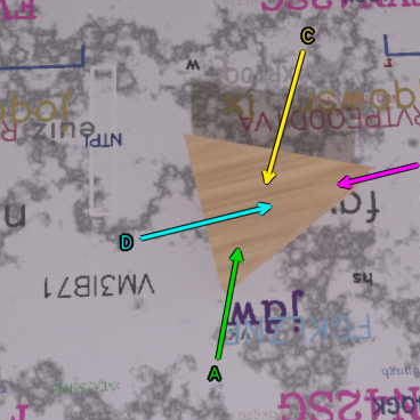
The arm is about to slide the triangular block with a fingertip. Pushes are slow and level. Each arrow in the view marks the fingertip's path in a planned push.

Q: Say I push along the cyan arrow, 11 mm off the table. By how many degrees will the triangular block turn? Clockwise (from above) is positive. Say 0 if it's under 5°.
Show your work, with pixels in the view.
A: The push goes from [142, 238] to [268, 206].
In the view, it goes mostly right.
The center of mass is at [258, 205].
The push's line passes through the center of mass.
Pushing right, through the center of mass, slides it with almost no turn.
Answer: 0
